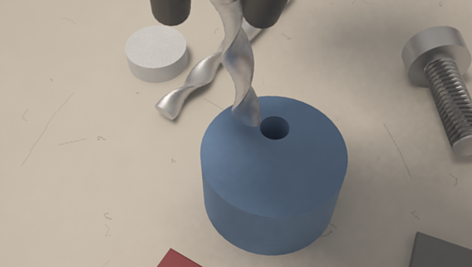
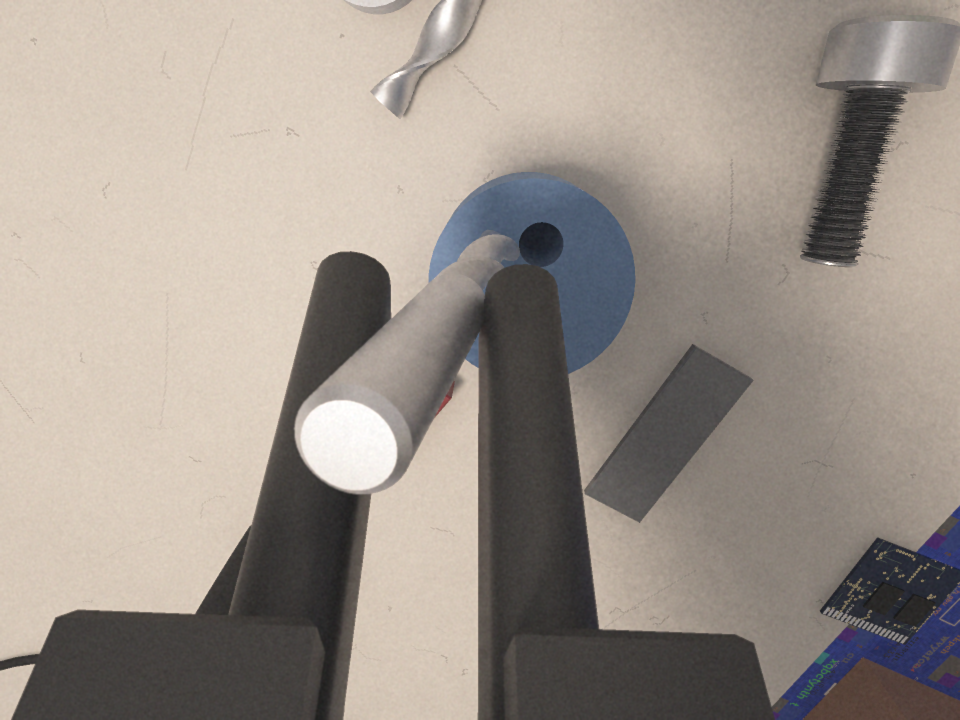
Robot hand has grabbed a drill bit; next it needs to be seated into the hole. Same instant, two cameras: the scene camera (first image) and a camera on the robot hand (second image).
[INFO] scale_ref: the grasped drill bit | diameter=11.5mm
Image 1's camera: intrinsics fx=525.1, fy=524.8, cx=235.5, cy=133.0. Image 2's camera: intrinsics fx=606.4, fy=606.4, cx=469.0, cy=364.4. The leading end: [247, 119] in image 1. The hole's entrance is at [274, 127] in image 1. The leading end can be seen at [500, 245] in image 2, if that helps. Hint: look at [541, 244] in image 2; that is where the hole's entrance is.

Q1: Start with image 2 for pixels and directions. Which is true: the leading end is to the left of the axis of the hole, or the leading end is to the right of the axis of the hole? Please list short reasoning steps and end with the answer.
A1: Leading end at [500, 245], hole at [541, 244]
Gap along the axis ≈ 6.1 mm
Pushed straight in, it lands at [500, 241]
Its miss has a component of 41.0 px left
Scale that way ≈ 3.66 px/mm
Offset = 41.0 / 3.66 = 11.2 mm
=> Left

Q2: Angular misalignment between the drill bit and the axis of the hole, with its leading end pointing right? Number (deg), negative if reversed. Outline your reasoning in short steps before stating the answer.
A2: Leading end at [500, 245]
50 mm back along its center line: [467, 288]
If it were straight, that would be at [501, 289]
The difference has a component of 33.4 px left
At about 5.32 px/mm, that's 33.4 / 5.32 = 6.3 mm
Its back end leans asin(6.3 / 50) = 7° that way, so its leading end points right
=> 7

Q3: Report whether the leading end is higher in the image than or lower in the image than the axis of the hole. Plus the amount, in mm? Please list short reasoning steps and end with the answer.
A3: Leading end at [500, 245], hole at [541, 244]
Gap along the axis ≈ 6.1 mm
Pushed straight in, it lands at [500, 241]
Its miss has a component of 2.8 px toward the top of the picture
Scale that way ≈ 3.68 px/mm
Offset = 2.8 / 3.68 = 0.8 mm
=> Higher, 0.8 mm

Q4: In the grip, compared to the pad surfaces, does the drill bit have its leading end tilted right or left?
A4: Right

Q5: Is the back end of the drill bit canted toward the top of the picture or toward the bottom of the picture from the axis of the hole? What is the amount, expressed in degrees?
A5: 0°
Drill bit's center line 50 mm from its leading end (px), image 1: [231, 25]
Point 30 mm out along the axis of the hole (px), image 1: [280, 77]
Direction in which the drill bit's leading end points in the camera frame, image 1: [0.12, 0.58, 0.80]
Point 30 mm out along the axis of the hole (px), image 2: [549, 266]
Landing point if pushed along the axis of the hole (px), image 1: [247, 129]
